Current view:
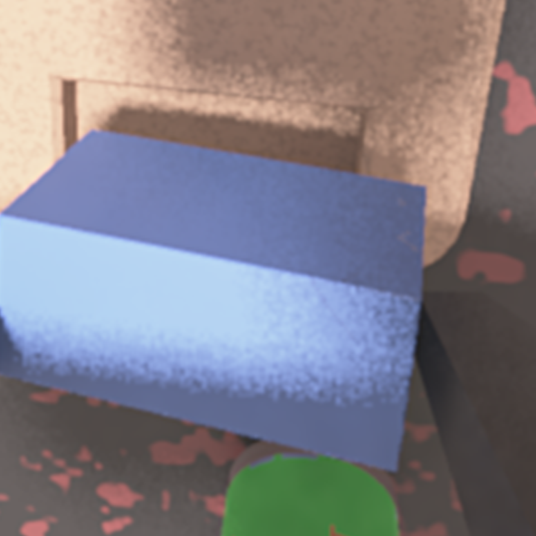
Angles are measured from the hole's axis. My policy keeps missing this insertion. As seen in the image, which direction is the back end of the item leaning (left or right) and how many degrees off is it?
Left, 8 degrees
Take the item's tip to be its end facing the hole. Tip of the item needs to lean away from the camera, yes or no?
No
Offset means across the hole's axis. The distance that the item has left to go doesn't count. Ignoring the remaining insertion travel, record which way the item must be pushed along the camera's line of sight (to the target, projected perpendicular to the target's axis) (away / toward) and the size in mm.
Away, 2.0 mm
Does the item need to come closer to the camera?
No.
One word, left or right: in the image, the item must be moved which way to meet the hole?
left
